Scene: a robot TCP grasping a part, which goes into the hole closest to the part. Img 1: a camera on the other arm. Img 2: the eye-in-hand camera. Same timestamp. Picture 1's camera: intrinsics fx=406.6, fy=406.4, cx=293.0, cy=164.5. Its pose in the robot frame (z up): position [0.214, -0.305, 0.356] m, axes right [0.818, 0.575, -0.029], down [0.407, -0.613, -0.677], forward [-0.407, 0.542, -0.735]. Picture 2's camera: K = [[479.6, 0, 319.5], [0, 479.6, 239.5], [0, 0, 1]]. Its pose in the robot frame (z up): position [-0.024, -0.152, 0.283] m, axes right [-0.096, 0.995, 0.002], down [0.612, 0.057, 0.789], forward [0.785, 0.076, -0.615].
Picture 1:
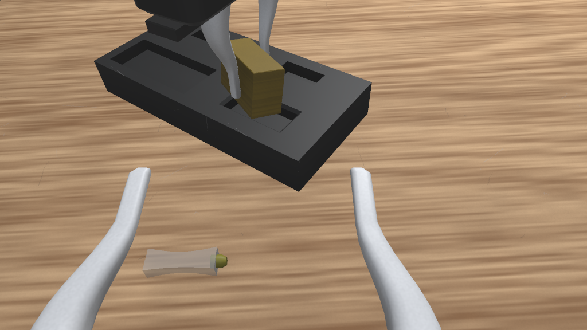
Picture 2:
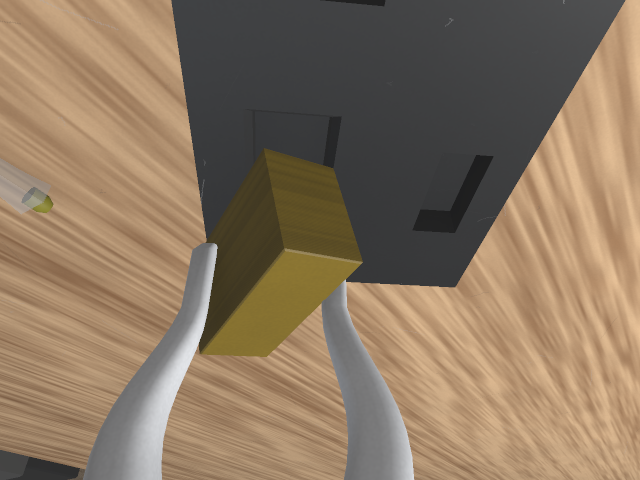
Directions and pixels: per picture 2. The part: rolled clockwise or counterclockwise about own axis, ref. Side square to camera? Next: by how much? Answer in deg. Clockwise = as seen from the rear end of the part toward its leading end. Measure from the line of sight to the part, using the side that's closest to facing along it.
clockwise, 31.6°
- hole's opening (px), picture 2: [288, 186]
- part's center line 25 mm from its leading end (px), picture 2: [272, 299]
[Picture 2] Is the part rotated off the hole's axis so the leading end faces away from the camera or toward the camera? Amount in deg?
toward, 0.5°
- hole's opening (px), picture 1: [259, 107]
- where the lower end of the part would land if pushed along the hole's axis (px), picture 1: [251, 113]
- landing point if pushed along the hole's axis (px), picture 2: [261, 183]
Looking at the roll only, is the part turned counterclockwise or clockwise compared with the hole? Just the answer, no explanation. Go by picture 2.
clockwise
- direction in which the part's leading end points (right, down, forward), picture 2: [-0.21, -0.79, 0.57]
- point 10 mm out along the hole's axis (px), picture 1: [258, 95]
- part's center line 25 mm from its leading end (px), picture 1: [251, 59]
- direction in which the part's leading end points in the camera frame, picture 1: [-0.10, 0.78, 0.61]
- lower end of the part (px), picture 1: [249, 98]
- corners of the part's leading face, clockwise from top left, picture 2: [263, 146], [333, 167], [253, 269], [193, 261]
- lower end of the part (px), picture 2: [257, 217]
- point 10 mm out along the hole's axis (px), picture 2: [286, 212]
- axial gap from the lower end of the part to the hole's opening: 12.8 mm
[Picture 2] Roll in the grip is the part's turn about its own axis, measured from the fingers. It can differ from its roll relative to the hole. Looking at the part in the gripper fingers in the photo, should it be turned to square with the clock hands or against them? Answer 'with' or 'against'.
against
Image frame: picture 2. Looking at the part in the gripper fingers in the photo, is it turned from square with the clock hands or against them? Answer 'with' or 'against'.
with
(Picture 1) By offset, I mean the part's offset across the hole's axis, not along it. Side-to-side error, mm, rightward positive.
-5.5 mm
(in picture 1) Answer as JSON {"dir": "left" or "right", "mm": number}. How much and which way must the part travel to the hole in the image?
{"dir": "right", "mm": 5.5}
